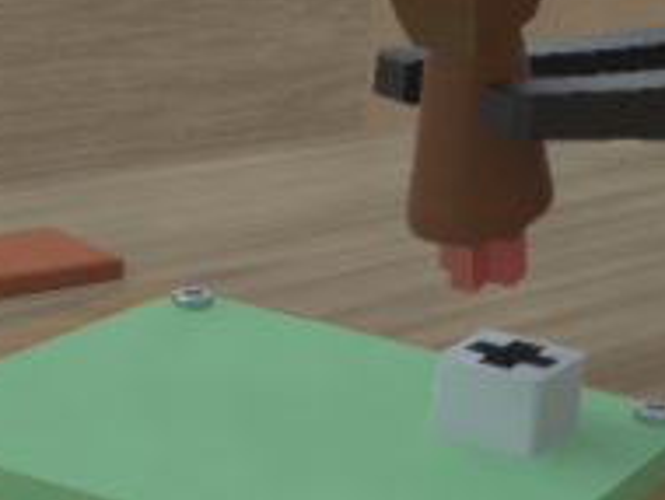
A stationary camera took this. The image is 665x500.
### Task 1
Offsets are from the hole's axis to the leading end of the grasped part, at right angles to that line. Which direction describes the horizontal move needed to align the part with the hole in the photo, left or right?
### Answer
Right
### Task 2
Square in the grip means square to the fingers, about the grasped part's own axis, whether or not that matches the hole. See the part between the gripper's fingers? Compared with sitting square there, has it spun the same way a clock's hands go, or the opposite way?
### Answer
It has spun the opposite way to a clock's hands, by 17°.
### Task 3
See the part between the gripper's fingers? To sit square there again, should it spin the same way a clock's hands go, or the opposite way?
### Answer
It should spin the same way as a clock's hands, by 17°.
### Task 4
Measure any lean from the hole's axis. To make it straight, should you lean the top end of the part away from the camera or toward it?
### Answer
away
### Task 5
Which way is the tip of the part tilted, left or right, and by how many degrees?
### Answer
Right, 6 degrees
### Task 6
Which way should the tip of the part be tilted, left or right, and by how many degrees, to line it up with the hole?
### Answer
Left, 6 degrees
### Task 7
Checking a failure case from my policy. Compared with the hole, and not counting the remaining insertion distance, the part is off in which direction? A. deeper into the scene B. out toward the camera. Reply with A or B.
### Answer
B
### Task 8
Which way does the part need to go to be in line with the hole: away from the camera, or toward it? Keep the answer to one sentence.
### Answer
It needs to go away from the camera.
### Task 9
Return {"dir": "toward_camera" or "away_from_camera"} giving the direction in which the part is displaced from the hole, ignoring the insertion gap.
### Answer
{"dir": "toward_camera"}
